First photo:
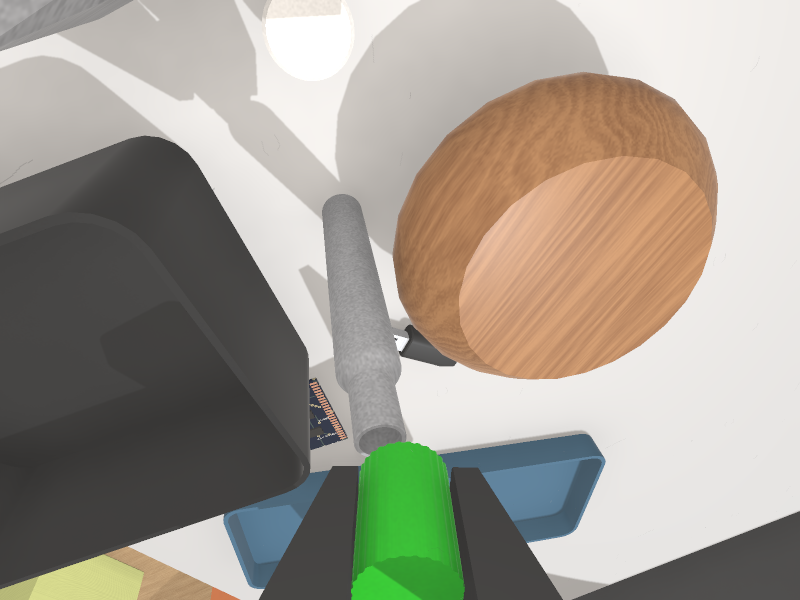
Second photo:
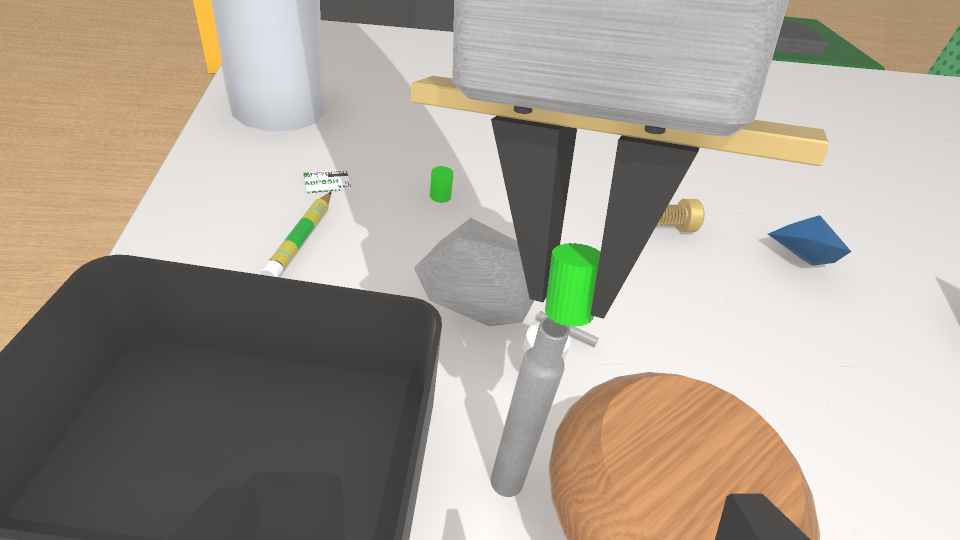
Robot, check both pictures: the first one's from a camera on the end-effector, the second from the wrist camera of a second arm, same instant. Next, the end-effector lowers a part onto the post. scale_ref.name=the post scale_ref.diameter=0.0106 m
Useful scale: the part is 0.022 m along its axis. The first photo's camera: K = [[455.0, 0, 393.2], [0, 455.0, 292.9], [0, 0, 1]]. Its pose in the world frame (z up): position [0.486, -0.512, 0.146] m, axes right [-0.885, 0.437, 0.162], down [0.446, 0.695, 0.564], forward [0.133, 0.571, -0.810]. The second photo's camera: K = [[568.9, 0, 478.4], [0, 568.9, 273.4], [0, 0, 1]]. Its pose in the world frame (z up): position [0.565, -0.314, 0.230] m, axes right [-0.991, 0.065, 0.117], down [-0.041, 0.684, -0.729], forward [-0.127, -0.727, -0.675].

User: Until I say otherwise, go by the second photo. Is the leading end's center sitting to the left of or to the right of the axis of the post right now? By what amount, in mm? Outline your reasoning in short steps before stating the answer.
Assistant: Leading end at [569, 312], post at [554, 327]
Gap along the axis ≈ 8.5 mm
Pushed straight on, it lands at [563, 329]
Its miss has a component of 9.2 px right
Scale that way ≈ 2.97 px/mm
Offset = 9.2 / 2.97 = 3.1 mm
Answer: 3.1 mm right

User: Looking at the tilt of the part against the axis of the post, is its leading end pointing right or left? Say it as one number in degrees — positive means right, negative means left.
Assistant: 8

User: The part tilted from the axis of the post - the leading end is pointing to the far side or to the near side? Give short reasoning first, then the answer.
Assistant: Leading end at [569, 312]
20 mm back along its center line: [577, 259]
If it were straight, that would be at [583, 268]
The difference has a component of 7.9 px to the far side
At about 2.04 px/mm, that's 7.9 / 2.04 = 3.9 mm
Its tail end leans asin(3.9 / 20) = 11° that way, so its leading end points to the near side
Answer: near side

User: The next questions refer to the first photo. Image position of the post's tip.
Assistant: [380, 441]

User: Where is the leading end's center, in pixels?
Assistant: [403, 475]

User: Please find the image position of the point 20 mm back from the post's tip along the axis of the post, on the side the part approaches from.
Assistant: [397, 542]

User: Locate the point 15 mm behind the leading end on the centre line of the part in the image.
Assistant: [406, 550]

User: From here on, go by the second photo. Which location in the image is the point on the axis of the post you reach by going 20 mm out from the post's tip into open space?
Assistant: [567, 285]

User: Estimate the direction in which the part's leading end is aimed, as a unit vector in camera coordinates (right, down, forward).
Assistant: [-0.05, 0.87, 0.49]

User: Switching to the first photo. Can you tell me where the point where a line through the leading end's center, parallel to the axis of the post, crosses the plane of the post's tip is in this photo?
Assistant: [395, 437]

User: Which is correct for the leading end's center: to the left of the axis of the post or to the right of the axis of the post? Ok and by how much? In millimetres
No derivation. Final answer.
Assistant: 3.1 mm right
